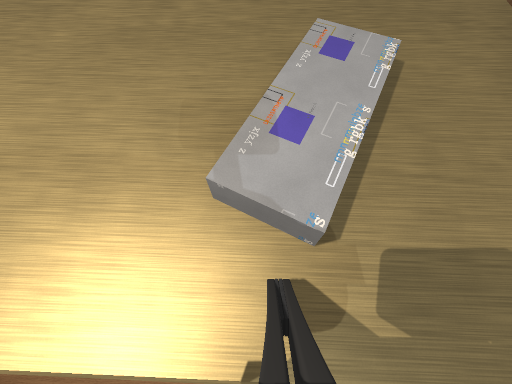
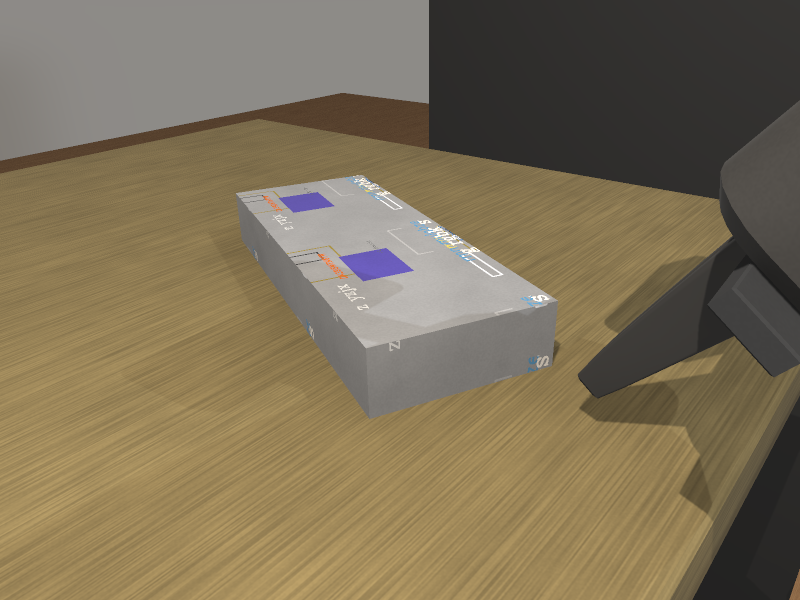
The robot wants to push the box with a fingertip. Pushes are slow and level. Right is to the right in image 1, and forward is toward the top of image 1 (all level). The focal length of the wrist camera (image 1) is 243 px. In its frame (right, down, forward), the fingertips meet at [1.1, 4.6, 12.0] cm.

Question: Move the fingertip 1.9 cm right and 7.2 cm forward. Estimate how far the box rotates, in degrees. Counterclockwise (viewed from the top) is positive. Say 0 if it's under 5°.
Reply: 0

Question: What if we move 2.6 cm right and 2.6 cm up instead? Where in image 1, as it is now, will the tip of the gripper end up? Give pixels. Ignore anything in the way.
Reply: [347, 278]

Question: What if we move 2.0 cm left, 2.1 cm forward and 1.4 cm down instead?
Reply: [240, 250]

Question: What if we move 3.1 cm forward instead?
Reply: [275, 225]
